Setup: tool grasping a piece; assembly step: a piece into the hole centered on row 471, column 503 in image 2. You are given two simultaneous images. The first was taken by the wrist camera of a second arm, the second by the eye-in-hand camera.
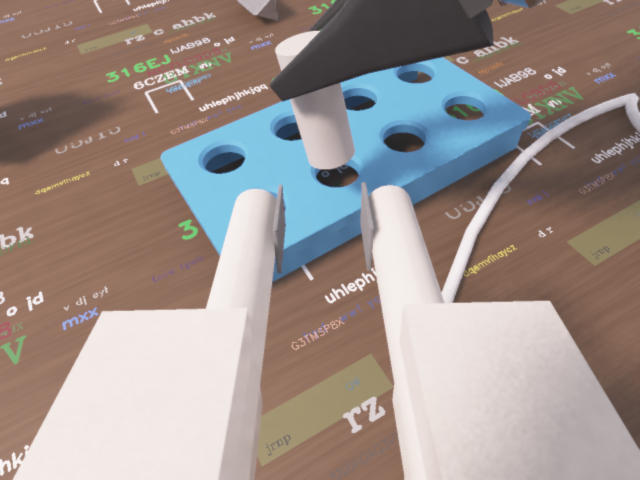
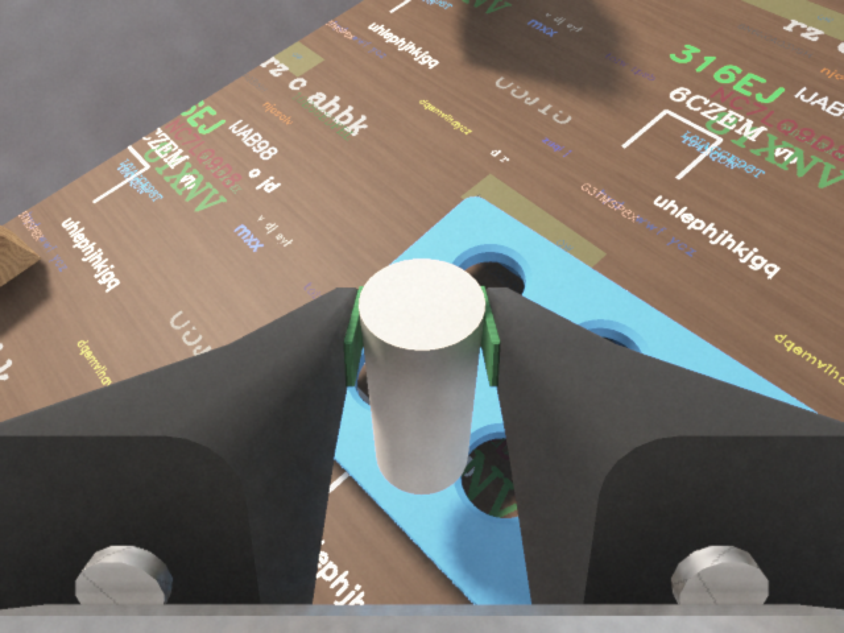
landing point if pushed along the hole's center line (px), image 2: [432, 482]
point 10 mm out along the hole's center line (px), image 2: [503, 459]

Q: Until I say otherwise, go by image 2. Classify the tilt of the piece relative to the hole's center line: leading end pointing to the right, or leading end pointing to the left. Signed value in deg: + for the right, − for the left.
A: -8

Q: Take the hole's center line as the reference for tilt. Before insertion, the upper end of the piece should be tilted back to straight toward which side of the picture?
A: Left
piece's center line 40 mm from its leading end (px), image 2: [422, 336]
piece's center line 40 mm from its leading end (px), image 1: [308, 66]
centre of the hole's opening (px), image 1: [337, 168]

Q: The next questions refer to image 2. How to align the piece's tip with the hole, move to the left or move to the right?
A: right

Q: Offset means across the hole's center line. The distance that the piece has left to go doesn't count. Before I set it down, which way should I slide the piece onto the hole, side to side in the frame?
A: Right
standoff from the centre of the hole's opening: 24.1 mm
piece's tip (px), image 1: [332, 156]
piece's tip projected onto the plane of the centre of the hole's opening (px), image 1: [334, 195]

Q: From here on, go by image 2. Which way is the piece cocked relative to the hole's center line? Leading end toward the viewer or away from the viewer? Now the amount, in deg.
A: toward, 11°

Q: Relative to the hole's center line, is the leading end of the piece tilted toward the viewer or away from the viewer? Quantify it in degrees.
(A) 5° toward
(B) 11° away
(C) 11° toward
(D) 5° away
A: C
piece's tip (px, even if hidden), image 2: [422, 453]
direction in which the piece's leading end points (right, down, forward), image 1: [0.23, 0.71, 0.66]

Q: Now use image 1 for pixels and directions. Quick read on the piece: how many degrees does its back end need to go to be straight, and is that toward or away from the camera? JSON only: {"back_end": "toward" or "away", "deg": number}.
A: {"back_end": "toward", "deg": 9}

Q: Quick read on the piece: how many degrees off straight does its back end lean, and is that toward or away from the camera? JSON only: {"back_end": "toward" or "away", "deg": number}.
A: {"back_end": "away", "deg": 9}

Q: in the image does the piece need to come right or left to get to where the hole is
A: right
